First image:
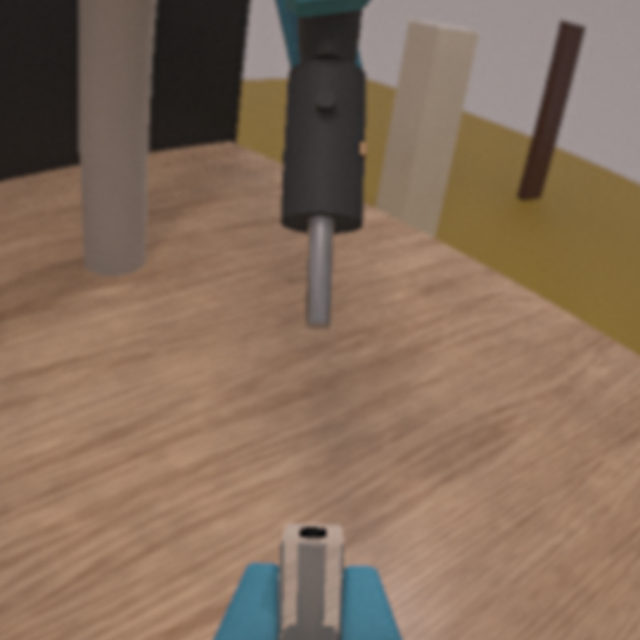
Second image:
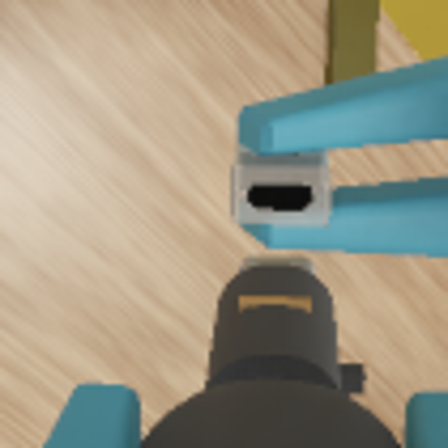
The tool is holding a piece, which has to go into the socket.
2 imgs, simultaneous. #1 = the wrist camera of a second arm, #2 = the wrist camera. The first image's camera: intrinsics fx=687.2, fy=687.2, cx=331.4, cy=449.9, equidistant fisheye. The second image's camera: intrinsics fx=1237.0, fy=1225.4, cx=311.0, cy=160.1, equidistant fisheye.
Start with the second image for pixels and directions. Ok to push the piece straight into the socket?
Yes. It's lined up and straight, so slide it straight in.
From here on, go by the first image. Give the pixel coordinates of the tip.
[318, 326]
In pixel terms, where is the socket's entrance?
[312, 532]
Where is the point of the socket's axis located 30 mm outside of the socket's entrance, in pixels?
[320, 303]
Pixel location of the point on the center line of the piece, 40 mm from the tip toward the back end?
[328, 50]
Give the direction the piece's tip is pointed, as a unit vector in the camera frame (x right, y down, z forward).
[-0.03, 1.00, 0.08]
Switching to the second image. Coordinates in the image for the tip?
[277, 268]
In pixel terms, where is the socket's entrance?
[280, 196]
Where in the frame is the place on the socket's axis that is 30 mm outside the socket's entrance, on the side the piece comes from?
[276, 276]
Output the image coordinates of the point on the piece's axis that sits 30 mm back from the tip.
[273, 385]
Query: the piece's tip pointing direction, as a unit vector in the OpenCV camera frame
[-0.02, -0.26, 0.97]
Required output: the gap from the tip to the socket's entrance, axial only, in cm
2.7 cm
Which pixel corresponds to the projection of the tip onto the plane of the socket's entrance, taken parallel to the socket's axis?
[280, 198]
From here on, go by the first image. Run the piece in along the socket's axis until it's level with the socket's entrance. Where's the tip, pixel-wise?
[311, 532]
